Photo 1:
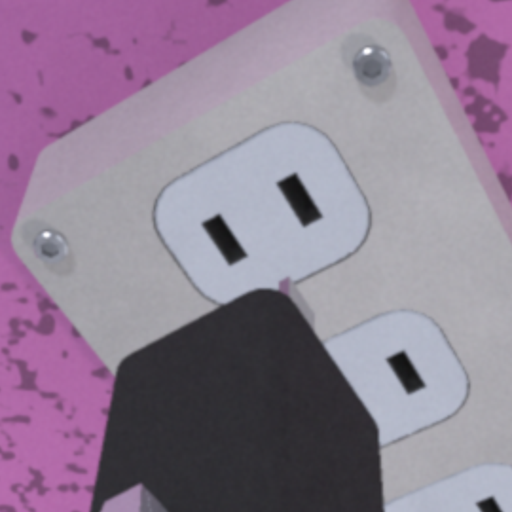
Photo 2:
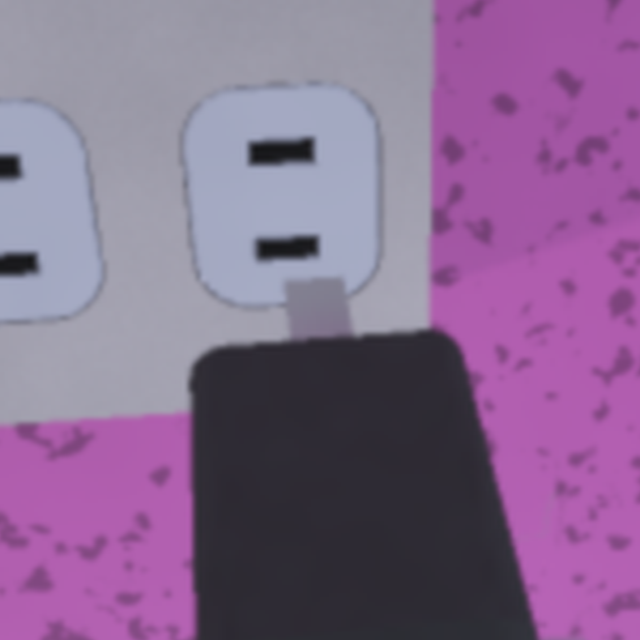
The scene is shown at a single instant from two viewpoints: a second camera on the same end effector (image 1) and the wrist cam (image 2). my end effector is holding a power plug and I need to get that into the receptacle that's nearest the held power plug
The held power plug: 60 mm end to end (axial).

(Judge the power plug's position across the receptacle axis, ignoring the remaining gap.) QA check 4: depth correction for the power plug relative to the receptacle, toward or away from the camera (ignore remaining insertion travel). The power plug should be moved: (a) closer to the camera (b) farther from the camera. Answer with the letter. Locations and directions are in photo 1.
b
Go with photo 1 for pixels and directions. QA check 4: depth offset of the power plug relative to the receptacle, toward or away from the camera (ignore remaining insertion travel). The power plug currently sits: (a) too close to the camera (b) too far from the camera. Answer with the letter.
a
